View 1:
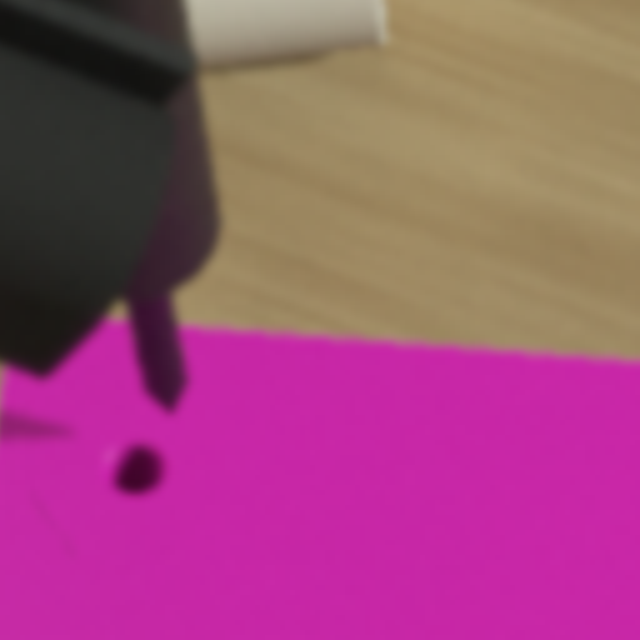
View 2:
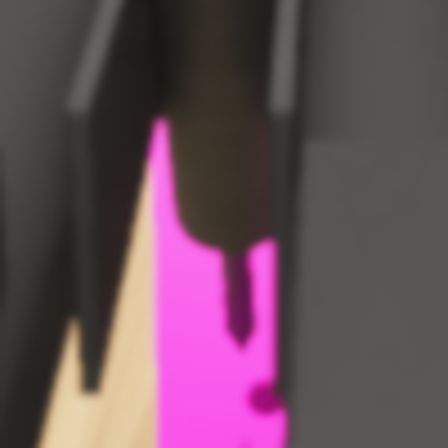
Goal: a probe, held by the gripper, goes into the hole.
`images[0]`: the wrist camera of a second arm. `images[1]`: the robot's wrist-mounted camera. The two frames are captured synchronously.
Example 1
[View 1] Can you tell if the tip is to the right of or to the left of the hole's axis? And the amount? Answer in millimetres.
3 mm right
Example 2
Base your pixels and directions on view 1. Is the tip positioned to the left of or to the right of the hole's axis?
Right
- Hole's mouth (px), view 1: x=135, y=468
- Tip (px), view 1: x=171, y=412
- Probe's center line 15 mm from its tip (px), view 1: x=149, y=304
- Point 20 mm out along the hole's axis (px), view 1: x=103, y=327
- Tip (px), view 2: x=242, y=351
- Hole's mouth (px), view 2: x=266, y=397
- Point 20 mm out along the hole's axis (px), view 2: x=260, y=287
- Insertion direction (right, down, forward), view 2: [-0.01, 0.74, 0.68]
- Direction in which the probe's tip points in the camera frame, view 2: [-0.01, 0.74, 0.68]
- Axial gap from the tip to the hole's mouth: 5 mm
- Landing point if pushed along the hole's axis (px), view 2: x=244, y=375
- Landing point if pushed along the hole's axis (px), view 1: x=177, y=443
